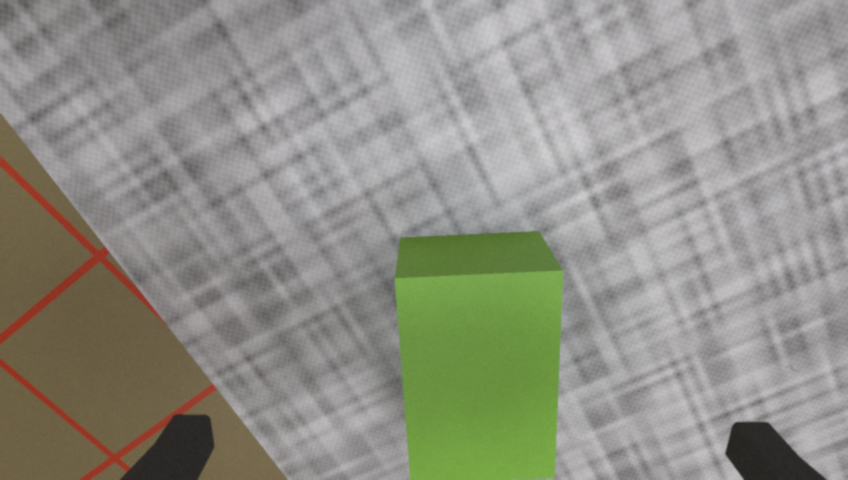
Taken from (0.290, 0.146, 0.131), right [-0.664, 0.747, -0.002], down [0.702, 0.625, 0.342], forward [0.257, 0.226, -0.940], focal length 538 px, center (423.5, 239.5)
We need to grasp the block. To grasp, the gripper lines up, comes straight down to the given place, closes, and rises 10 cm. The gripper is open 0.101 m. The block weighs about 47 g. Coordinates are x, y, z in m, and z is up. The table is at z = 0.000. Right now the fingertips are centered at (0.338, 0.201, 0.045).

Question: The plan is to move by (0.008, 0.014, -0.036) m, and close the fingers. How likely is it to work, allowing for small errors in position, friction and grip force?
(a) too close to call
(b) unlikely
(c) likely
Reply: c

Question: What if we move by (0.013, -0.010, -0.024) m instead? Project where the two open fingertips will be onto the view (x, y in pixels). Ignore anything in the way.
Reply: (184, 372) and (604, 378)

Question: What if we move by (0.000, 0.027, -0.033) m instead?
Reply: (343, 401) and (723, 406)

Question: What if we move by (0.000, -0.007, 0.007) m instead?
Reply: (164, 436) and (723, 444)

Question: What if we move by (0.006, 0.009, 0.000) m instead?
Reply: (233, 472) and (730, 479)
